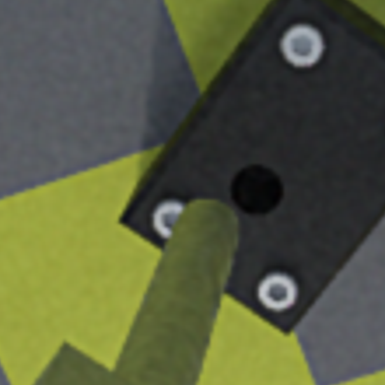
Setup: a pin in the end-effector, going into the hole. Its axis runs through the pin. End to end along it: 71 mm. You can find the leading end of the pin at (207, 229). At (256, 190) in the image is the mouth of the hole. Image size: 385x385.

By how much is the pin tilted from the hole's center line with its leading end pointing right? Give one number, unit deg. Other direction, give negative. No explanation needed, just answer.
1

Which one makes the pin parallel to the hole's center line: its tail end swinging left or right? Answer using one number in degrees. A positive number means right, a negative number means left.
1

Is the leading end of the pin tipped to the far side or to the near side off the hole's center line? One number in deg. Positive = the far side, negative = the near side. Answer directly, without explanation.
-2

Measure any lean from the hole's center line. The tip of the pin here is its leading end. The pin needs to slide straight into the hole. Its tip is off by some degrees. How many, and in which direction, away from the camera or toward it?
2 degrees, toward the camera.

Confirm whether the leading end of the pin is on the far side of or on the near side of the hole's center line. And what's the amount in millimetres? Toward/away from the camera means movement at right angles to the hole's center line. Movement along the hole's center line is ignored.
7 mm to the near side

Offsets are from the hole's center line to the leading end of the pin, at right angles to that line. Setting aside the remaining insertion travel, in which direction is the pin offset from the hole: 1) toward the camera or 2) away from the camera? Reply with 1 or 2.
1

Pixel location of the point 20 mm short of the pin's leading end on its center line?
(178, 312)

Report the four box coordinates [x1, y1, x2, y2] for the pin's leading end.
[175, 198, 240, 259]

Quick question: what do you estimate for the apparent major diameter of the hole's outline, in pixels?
54

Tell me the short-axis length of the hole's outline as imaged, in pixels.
50

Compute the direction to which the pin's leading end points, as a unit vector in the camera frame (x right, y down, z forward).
[0.04, -0.37, 0.93]

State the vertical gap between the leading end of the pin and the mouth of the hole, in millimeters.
36

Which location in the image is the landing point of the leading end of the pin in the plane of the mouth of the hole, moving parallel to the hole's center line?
(236, 134)

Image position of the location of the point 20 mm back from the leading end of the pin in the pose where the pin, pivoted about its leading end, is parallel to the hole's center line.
(184, 306)

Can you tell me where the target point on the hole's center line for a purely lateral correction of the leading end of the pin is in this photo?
(233, 296)

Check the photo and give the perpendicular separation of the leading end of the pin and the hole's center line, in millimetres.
8
